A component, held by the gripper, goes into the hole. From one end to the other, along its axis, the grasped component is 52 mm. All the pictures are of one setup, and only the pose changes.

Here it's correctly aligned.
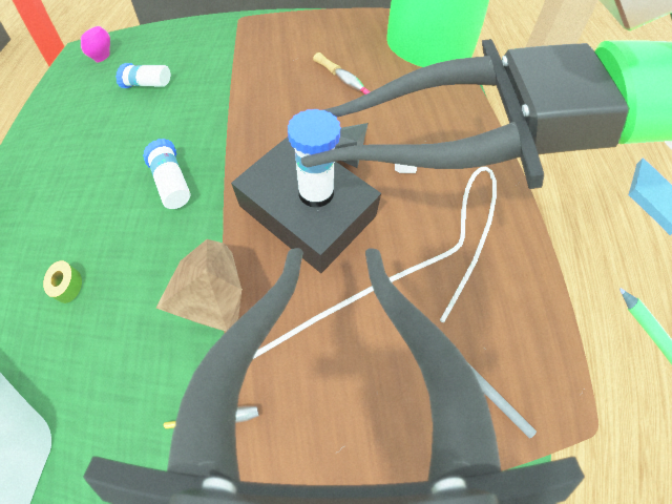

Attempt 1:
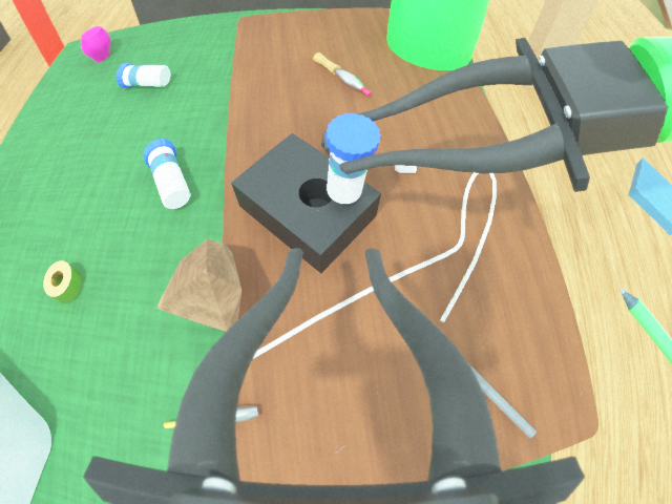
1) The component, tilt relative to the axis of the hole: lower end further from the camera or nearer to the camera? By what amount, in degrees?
further, 3.6°
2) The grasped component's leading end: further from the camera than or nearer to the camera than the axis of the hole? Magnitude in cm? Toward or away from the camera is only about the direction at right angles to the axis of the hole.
nearer, 0.20 cm

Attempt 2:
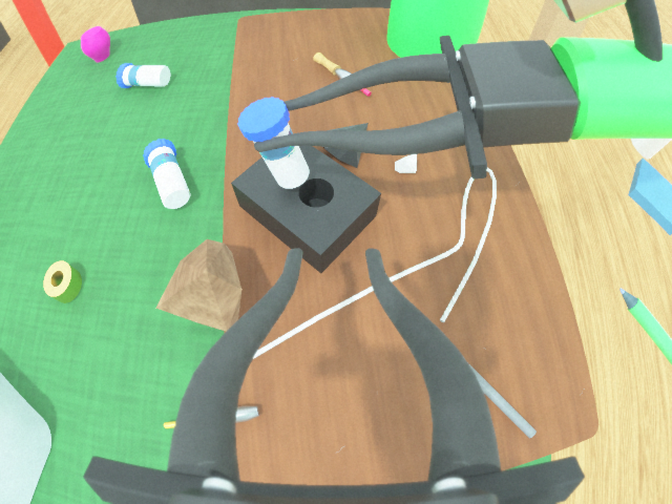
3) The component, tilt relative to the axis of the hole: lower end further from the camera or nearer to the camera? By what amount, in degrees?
nearer, 2.0°
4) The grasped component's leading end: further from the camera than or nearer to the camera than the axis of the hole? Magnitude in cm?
further, 0.82 cm

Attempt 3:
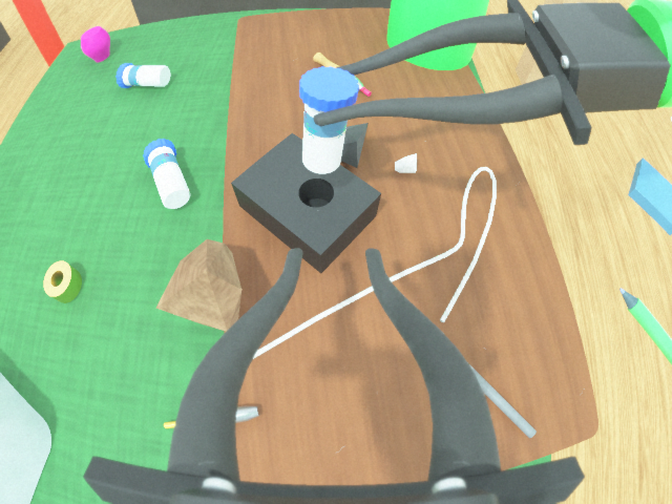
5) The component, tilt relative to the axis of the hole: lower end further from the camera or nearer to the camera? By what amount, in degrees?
nearer, 1.6°
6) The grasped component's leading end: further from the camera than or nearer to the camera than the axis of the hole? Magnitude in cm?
nearer, 0.03 cm

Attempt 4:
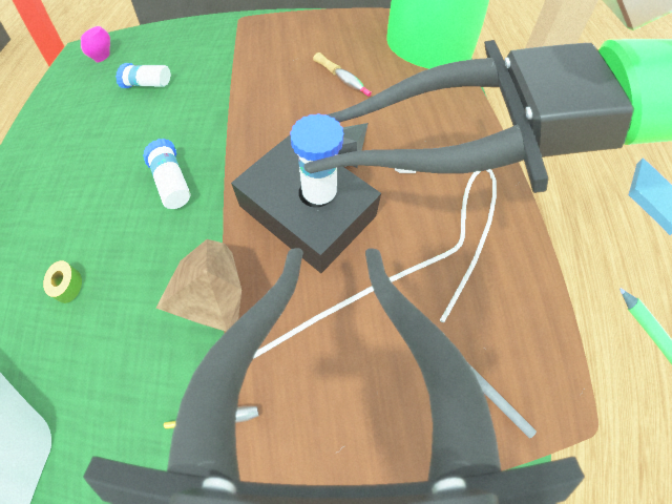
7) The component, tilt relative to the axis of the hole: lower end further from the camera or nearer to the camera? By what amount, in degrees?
further, 2.4°
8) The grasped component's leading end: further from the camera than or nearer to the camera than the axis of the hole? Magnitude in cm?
nearer, 0.06 cm

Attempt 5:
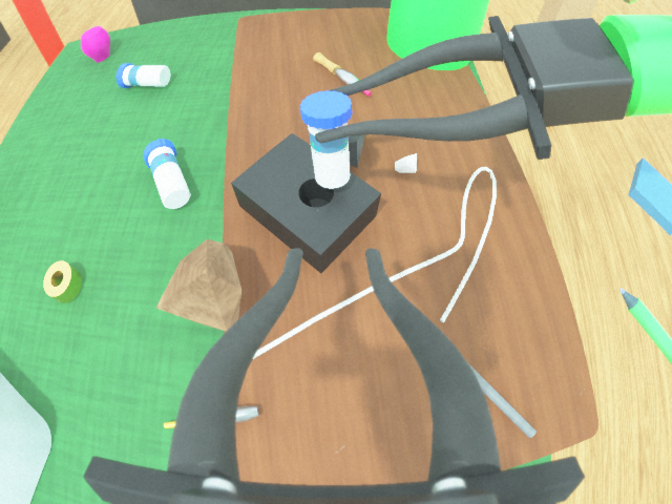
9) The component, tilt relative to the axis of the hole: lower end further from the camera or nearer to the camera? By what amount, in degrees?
nearer, 8.3°
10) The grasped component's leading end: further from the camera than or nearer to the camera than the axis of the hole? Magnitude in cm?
further, 0.49 cm

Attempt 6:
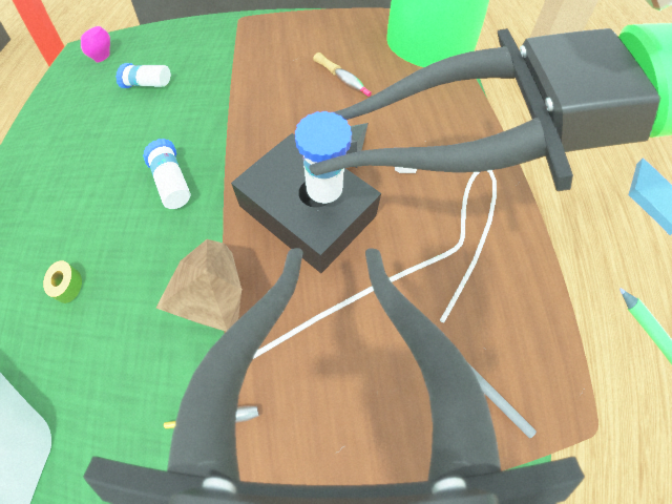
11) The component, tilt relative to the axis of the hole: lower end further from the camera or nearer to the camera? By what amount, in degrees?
further, 6.1°
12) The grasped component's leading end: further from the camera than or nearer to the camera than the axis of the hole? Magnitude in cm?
nearer, 0.49 cm

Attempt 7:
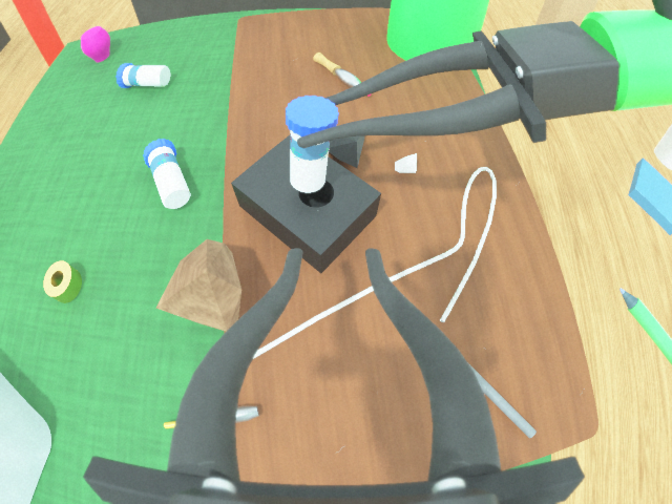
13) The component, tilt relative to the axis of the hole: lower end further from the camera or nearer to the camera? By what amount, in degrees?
nearer, 3.9°
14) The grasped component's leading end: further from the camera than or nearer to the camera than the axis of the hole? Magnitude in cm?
further, 0.22 cm
